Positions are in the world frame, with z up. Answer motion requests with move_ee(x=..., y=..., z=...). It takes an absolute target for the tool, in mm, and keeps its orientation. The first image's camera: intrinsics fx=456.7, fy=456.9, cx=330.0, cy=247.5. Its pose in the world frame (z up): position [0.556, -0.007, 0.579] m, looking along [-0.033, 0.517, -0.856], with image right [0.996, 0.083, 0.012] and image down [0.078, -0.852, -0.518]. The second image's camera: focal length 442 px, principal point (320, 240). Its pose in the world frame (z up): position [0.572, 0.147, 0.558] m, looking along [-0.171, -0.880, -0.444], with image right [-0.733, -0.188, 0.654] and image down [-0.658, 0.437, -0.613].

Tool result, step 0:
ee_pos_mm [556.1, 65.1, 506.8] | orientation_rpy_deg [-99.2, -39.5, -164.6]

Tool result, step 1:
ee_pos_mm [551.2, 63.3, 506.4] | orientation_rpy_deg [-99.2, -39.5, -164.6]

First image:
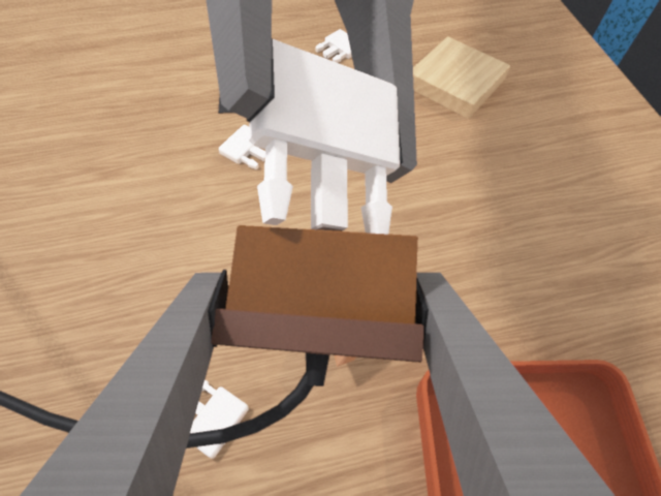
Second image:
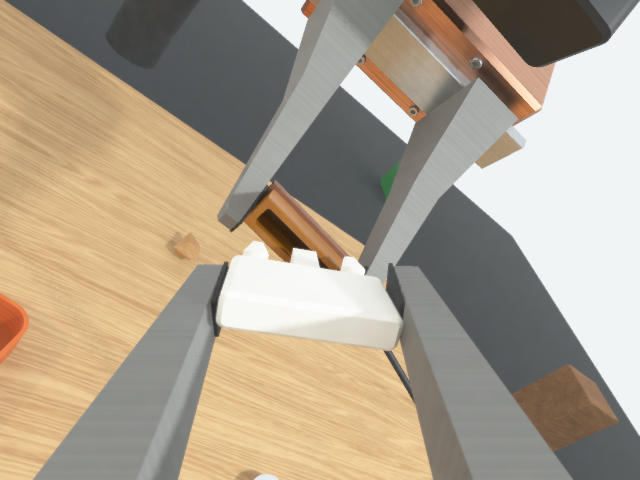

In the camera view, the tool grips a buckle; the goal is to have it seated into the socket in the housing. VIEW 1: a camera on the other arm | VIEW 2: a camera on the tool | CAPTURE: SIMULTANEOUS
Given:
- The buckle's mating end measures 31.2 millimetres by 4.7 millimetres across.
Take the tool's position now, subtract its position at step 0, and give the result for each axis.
[-4.9, -1.8, -0.4]

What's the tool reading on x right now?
551.2
